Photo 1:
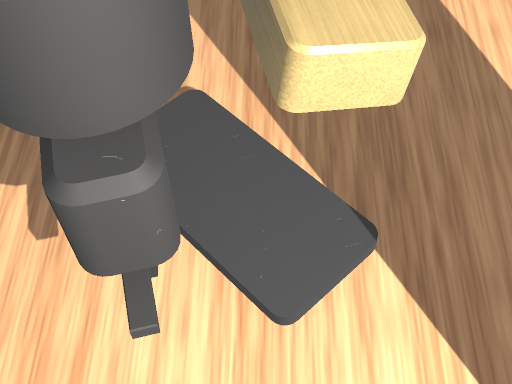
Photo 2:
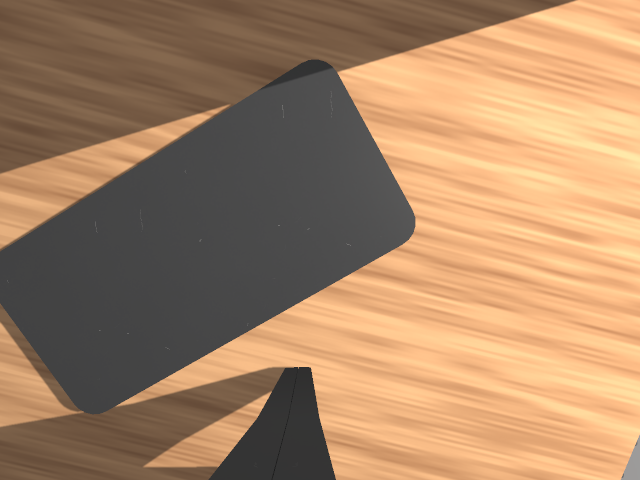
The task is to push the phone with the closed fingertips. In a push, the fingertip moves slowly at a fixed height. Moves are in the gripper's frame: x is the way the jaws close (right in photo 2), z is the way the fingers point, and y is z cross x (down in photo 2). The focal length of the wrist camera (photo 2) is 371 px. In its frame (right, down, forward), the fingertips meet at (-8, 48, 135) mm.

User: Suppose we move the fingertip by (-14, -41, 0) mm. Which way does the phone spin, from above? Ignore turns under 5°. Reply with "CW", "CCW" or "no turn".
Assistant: CCW

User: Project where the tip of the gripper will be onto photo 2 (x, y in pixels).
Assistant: (256, 261)

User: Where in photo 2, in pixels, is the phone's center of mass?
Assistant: (200, 248)

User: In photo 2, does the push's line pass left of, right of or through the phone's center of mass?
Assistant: Right of it
